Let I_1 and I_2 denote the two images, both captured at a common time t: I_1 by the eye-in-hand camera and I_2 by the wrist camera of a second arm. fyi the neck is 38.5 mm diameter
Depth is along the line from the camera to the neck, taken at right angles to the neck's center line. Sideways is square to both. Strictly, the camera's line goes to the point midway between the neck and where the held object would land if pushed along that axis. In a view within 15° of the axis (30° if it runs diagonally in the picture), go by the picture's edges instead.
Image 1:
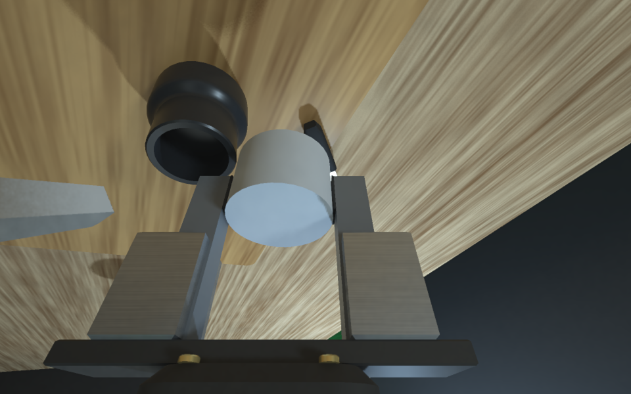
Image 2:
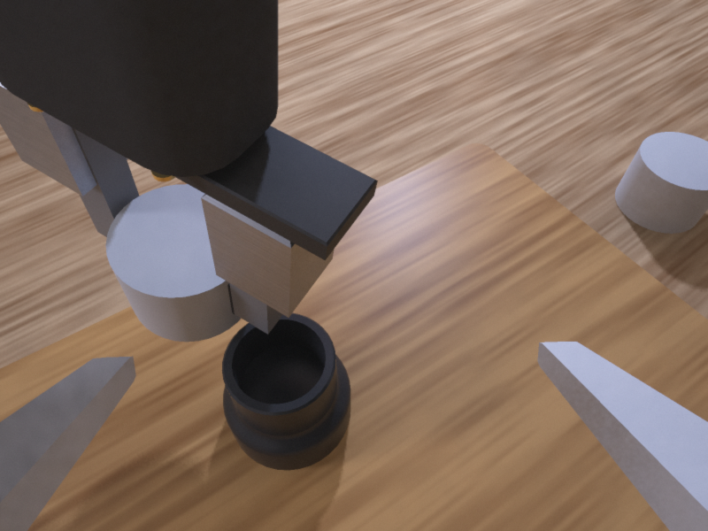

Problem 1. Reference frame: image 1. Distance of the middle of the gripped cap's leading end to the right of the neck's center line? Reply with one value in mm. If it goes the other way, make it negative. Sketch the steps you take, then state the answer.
Leading end at (284, 166), neck at (192, 157)
Gap along the axis ≈ 5.2 mm
Pushed straight on, it lands at (283, 159)
Its miss has a component of 90.8 px to the right
Scale that way ≈ 2.19 px/mm
Offset = 90.8 / 2.19 = 41.5 mm
Answer: +41.5
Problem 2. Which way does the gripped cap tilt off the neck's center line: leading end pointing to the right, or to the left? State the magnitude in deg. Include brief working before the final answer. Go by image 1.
Leading end at (284, 166)
30 mm back along its center line: (279, 217)
If it were straight, that would be at (290, 217)
The difference has a component of 10.5 px to the left
At about 2.44 px/mm, that's 10.5 / 2.44 = 4.3 mm
Its tail end leans asin(4.3 / 30) = 8° that way, so its leading end points to the right
Answer: 8° right
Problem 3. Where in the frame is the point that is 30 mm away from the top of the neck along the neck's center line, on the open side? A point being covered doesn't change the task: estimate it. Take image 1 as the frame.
(182, 208)
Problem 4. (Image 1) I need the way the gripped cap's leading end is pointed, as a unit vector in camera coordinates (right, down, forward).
[0.00, -0.76, 0.65]
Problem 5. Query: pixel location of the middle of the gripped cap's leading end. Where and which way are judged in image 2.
(194, 287)
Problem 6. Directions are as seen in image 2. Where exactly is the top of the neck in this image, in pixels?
(279, 359)
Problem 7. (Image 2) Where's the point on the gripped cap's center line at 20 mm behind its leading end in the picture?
(185, 256)
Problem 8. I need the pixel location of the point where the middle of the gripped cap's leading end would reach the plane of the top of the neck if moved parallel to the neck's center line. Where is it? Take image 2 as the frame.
(197, 295)
